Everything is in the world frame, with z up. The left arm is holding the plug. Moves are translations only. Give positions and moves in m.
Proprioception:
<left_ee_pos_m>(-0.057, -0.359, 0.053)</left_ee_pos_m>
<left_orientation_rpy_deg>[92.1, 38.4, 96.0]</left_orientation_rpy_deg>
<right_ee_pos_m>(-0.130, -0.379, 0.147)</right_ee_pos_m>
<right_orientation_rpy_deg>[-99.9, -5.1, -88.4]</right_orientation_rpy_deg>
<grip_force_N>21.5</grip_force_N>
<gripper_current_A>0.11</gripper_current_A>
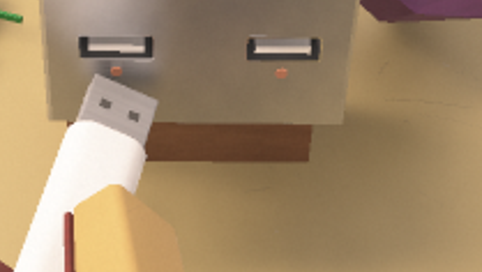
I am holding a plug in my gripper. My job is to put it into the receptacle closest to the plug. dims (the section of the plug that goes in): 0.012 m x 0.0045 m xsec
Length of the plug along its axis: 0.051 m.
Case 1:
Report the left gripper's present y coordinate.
-0.359 m
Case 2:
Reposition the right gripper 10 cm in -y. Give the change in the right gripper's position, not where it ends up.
(0.000, -0.100, 0.000)
